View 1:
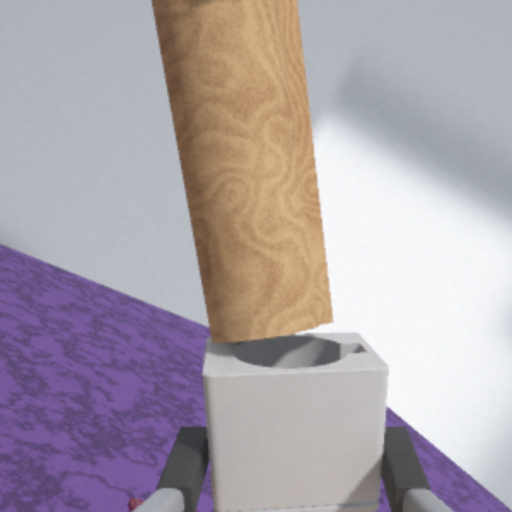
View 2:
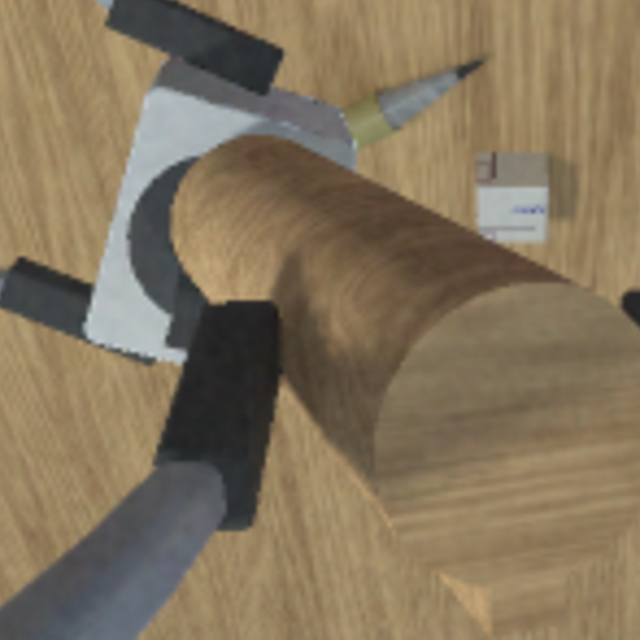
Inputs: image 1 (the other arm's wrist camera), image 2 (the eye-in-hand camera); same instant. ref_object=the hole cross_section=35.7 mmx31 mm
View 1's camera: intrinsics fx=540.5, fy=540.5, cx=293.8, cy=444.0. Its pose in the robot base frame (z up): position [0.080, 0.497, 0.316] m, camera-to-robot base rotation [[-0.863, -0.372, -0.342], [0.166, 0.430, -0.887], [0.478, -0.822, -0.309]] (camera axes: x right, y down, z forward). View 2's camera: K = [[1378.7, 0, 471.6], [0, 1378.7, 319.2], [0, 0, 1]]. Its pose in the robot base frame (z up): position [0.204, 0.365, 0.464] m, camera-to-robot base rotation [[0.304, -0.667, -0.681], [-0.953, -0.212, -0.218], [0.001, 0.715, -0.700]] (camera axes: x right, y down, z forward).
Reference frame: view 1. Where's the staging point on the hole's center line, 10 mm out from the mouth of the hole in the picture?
x=289, y=312

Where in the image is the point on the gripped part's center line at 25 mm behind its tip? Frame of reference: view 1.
x=250, y=236

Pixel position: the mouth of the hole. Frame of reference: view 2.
x=220, y=243

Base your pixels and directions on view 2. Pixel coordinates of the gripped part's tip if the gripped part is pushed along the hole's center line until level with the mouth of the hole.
x=259, y=217

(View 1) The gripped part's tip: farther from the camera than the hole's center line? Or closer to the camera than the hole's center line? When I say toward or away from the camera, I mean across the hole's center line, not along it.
Farther

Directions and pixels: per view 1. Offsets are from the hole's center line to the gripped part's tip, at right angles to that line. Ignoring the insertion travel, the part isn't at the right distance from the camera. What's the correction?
Bring it closer to the camera.

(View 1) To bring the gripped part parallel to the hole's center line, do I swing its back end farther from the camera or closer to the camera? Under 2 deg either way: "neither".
Closer

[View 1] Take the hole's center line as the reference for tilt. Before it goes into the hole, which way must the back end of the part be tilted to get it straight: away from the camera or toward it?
The back end must be tilted 10° toward the camera.

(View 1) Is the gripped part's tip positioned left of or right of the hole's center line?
Left

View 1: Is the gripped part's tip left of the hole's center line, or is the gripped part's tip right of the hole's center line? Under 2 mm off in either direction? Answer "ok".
Left

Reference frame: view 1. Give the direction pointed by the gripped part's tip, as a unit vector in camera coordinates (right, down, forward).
[0.14, 0.95, 0.27]

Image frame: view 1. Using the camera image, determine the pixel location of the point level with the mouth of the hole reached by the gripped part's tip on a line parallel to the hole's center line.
x=265, y=346

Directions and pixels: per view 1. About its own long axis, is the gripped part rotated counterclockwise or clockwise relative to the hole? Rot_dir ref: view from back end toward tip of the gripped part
Counterclockwise

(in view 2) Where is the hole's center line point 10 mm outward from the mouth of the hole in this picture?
x=219, y=258

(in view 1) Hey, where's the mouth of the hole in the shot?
x=290, y=350

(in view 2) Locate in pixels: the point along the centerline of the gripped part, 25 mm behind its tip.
x=294, y=250

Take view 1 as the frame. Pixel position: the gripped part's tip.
x=265, y=333

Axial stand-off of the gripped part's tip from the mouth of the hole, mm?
3.5 mm

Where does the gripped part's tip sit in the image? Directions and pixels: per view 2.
x=259, y=222

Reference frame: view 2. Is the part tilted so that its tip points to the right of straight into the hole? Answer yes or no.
no

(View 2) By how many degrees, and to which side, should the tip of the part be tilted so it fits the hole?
12° to the right
